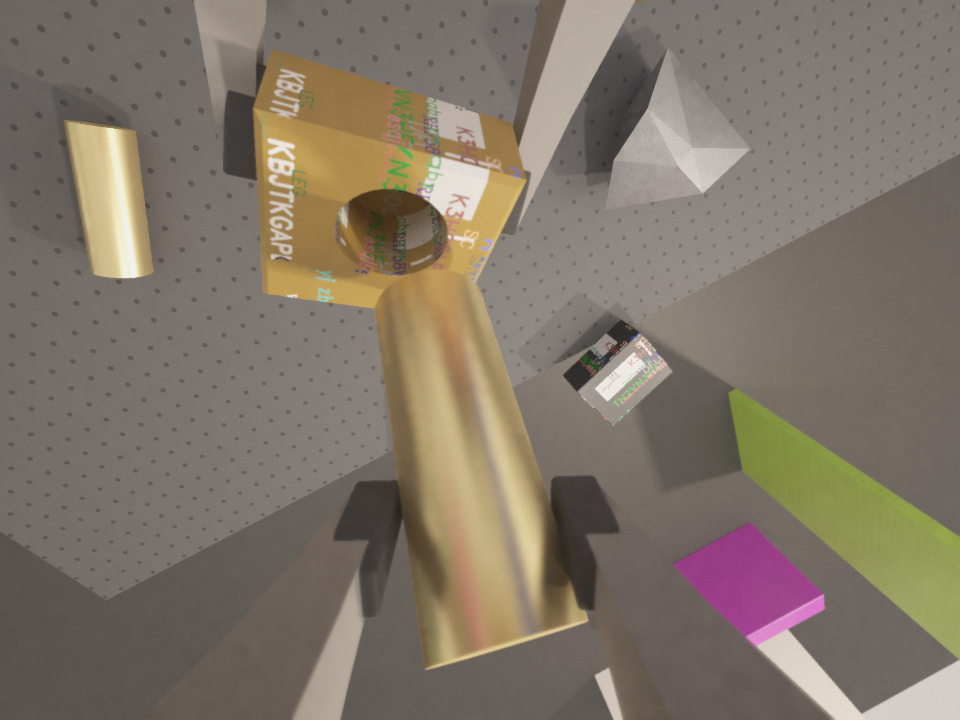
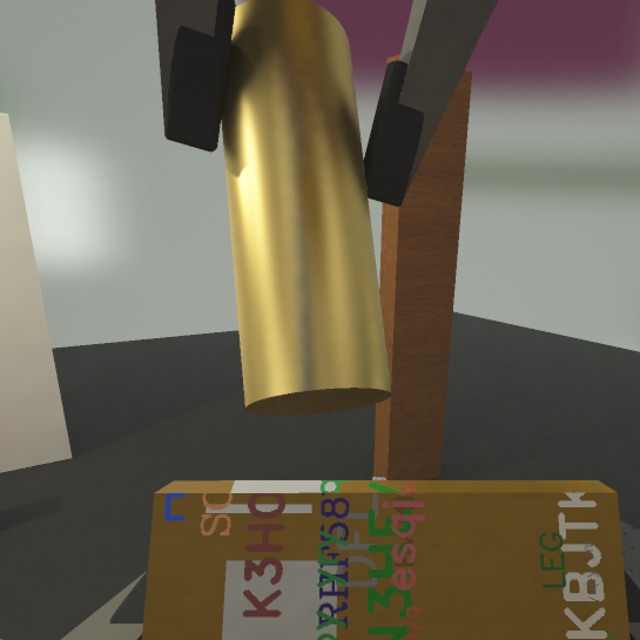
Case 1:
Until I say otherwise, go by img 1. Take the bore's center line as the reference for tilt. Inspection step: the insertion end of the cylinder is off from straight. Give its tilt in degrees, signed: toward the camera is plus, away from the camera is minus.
-2°

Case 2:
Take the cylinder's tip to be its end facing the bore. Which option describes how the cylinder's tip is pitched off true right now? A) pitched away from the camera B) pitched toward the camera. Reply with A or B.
A

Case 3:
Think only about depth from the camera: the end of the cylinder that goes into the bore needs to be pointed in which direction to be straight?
Toward the camera

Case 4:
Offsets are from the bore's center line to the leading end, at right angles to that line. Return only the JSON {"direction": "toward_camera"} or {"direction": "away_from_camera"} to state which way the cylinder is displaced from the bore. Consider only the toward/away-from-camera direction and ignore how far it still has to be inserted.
{"direction": "away_from_camera"}

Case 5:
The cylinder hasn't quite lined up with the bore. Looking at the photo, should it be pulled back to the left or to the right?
It should be pulled back to the left.

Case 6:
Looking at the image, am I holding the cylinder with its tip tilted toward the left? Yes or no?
Yes

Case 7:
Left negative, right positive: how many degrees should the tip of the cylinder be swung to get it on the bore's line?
7°
